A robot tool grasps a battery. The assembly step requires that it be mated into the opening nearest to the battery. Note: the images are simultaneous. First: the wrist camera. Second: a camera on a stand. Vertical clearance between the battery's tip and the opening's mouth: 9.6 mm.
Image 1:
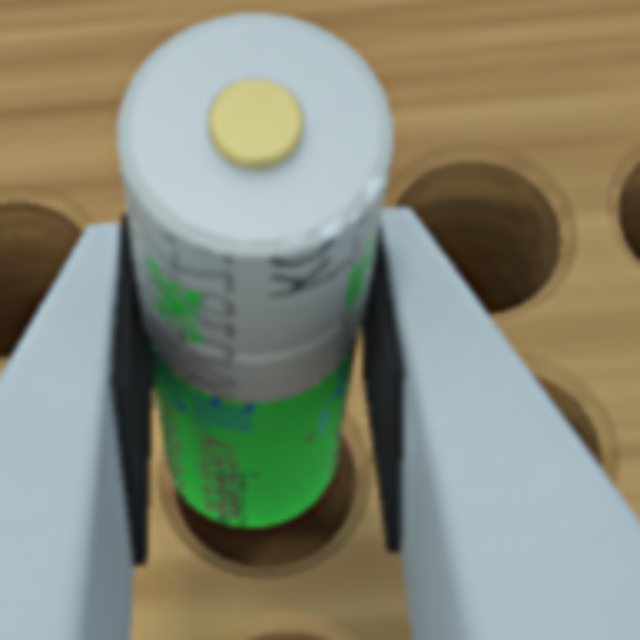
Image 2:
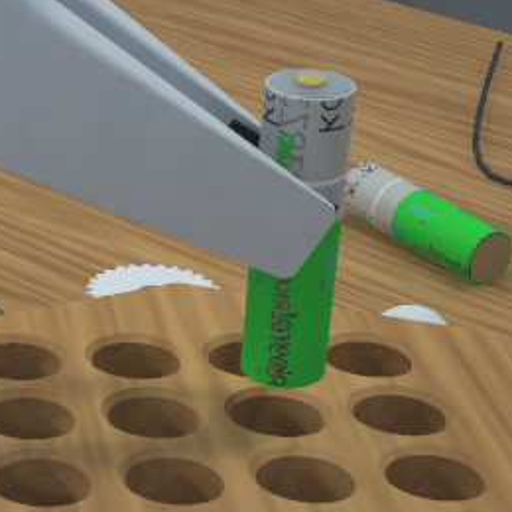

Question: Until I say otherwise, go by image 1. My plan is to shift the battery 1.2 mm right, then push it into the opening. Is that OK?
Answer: Yes. It's already straight, so go ahead.
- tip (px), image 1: (251, 443)
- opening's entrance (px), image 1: (264, 473)
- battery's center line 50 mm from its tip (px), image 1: (254, 230)
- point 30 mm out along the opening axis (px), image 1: (259, 367)
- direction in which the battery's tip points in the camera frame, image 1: [0.00, 0.36, 0.93]
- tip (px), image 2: (282, 369)
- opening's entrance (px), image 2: (278, 410)
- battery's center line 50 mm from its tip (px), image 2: (303, 153)
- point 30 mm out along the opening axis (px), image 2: (293, 285)
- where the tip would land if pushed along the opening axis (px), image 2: (277, 408)
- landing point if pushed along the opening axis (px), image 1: (253, 473)
